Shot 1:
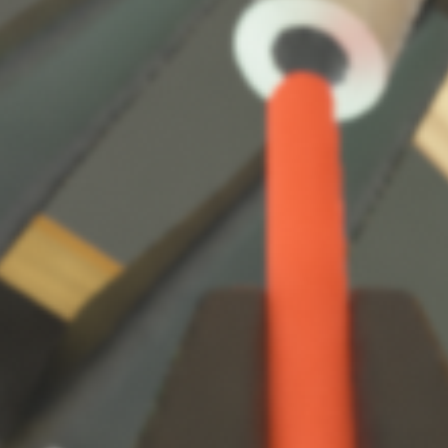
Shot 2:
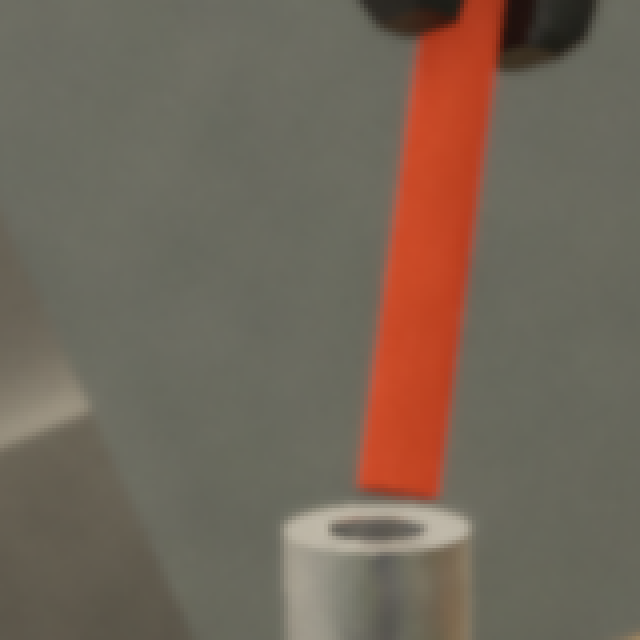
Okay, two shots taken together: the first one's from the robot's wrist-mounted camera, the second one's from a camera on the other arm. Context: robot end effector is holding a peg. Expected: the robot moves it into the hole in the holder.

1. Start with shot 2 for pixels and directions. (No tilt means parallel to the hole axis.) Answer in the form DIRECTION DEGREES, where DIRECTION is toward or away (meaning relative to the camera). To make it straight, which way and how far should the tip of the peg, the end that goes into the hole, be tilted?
away 20.4
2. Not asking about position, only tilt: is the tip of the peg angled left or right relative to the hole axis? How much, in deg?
left, 8.2°
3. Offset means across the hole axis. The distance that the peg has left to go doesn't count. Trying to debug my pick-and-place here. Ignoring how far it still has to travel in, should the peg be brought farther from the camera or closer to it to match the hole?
Farther
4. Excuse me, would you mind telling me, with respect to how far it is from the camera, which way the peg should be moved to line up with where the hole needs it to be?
Farther from the camera
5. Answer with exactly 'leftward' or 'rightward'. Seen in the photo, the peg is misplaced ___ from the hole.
rightward
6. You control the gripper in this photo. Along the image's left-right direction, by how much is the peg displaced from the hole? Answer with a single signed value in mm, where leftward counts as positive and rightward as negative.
-1.5 mm
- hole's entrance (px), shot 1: (309, 58)
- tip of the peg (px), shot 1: (302, 103)
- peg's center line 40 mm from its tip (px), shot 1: (309, 377)
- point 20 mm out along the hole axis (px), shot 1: (232, 214)
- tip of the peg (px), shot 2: (397, 492)
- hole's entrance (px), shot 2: (376, 528)
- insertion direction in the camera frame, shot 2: [0.02, 0.97, 0.26]
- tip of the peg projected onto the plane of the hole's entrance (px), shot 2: (398, 535)
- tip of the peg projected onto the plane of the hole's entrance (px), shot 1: (312, 81)
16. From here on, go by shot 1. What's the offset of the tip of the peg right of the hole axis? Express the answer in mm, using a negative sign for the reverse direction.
1.1
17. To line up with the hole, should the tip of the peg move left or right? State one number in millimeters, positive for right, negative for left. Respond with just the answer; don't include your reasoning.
-1.1
